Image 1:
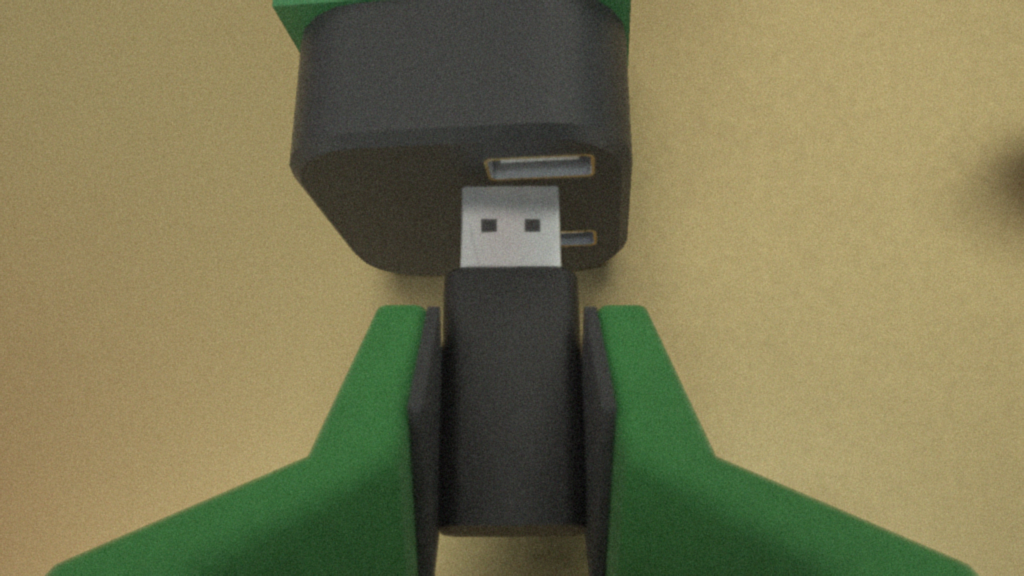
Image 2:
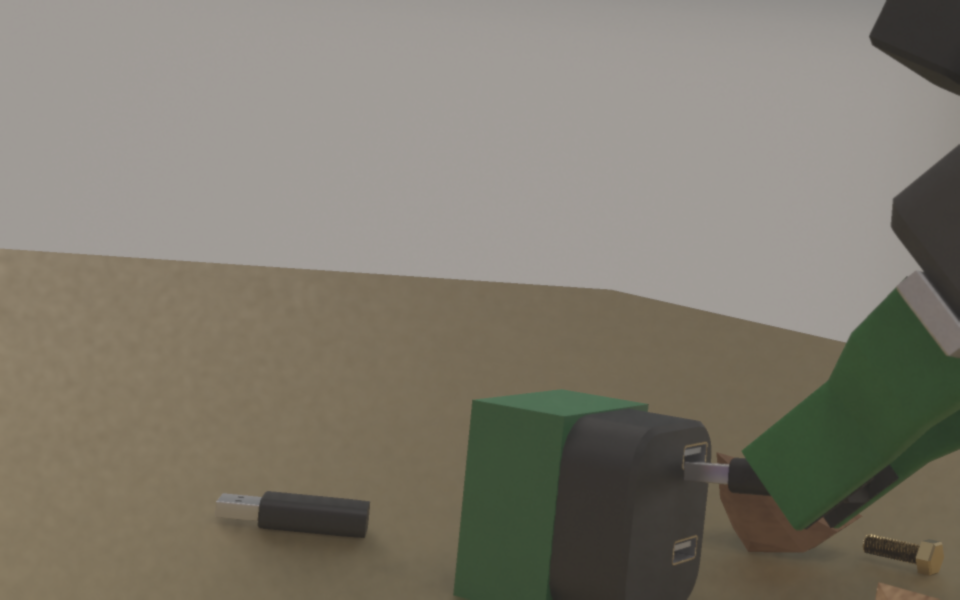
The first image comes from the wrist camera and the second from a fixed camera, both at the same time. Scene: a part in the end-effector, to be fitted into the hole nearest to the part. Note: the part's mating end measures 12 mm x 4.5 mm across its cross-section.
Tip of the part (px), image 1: [510, 194]
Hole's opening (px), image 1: [540, 167]
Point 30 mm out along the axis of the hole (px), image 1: [542, 409]
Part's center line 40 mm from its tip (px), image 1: [512, 518]
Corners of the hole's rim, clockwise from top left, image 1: [486, 160], [590, 155], [591, 174], [492, 179]
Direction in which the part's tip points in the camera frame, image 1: [-0.01, -0.91, 0.42]
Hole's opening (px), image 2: [694, 455]
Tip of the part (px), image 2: [693, 471]
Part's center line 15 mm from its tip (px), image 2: [751, 476]
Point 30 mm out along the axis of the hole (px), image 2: [810, 476]
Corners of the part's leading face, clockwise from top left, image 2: [684, 462], [704, 462], [703, 481], [683, 480]
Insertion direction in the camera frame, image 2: [-0.85, -0.12, 0.52]
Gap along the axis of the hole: 1.9 mm
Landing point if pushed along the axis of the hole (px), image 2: [686, 470]
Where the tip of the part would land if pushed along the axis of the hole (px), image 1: [510, 180]

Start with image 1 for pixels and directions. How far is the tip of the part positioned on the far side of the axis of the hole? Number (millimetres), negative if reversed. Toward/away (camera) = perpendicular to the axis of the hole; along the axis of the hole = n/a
3.6

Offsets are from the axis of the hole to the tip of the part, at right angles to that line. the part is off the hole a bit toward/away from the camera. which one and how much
away, 3.6 mm

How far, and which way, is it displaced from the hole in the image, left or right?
3.7 mm left

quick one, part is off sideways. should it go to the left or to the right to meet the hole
to the right

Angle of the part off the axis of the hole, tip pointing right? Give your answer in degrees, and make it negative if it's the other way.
0

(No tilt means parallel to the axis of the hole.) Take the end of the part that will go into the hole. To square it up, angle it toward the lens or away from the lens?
Toward the lens

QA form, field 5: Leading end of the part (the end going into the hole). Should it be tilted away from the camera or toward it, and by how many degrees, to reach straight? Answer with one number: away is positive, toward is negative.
-6°

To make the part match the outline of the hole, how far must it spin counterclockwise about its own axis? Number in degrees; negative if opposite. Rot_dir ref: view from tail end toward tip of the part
6

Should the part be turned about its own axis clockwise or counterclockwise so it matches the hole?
Counterclockwise

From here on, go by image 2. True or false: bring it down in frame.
False

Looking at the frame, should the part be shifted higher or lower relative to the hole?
Higher
